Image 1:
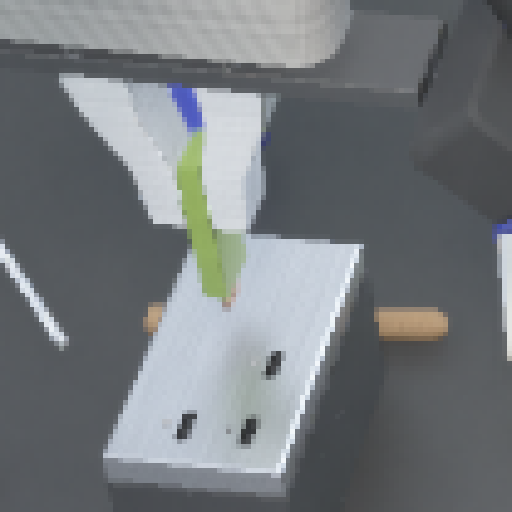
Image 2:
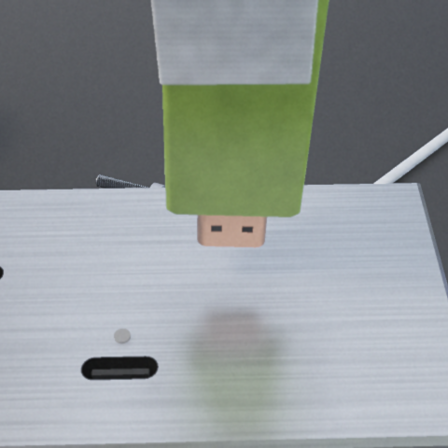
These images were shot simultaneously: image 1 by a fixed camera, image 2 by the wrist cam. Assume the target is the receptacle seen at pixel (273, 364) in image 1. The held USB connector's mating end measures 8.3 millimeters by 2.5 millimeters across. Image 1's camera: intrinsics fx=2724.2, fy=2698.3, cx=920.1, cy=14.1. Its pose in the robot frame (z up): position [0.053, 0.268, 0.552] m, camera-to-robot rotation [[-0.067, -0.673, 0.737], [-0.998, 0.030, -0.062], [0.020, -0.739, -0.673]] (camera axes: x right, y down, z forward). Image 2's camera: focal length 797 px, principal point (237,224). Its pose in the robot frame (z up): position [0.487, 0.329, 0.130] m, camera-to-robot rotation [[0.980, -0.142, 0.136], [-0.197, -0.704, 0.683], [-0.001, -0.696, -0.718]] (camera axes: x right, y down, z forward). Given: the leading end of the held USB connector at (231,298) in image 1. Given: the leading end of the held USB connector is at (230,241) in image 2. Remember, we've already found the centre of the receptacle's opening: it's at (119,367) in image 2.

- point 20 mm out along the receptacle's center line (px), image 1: (261,309)
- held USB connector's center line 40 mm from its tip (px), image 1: (203,177)
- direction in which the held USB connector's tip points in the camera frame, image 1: [0.00, 0.77, 0.64]
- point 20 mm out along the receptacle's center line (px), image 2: (98,253)
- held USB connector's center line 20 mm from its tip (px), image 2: (237,107)
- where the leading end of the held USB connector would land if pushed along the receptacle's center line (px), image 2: (231,279)
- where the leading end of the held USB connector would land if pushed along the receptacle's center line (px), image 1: (235,317)

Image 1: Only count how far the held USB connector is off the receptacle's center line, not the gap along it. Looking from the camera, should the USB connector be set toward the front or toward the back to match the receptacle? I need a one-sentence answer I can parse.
It should be set toward the front.

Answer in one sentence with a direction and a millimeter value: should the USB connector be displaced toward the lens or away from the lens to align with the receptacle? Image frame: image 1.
It should be displaced 17.7 mm toward the lens.

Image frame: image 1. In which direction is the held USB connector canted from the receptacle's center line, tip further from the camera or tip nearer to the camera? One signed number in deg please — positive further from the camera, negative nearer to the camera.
-3

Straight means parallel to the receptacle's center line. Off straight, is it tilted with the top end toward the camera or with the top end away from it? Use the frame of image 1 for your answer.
Top away
